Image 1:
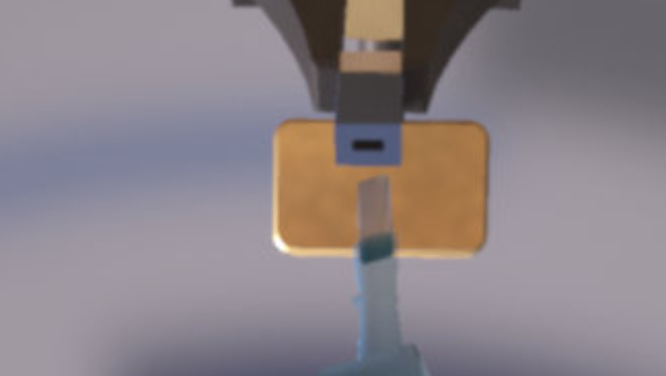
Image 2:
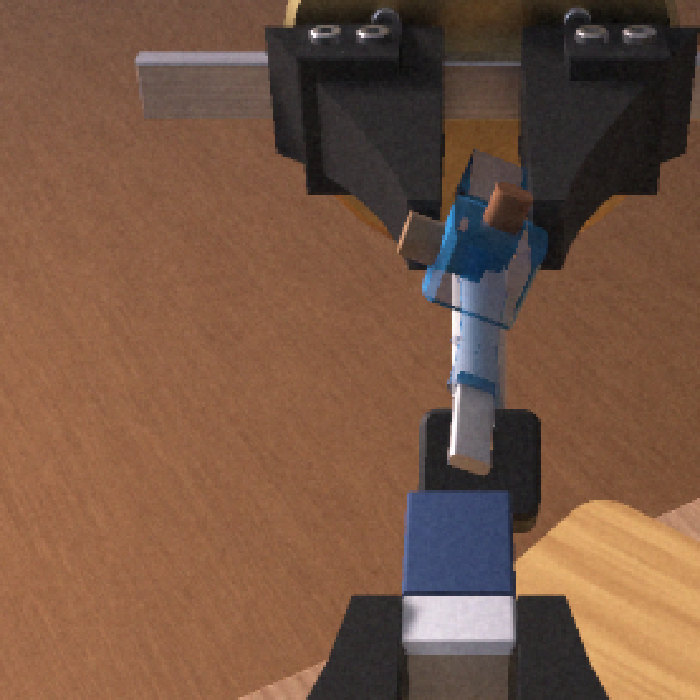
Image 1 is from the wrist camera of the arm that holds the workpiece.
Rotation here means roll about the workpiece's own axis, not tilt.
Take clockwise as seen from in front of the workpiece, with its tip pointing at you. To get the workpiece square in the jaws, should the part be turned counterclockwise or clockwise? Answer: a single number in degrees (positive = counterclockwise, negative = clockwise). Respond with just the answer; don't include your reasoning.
21
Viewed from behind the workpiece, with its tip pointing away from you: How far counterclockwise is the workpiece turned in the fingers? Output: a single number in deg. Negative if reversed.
21
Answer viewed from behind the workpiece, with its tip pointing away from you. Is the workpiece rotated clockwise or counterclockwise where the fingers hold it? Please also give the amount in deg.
counterclockwise, 21°
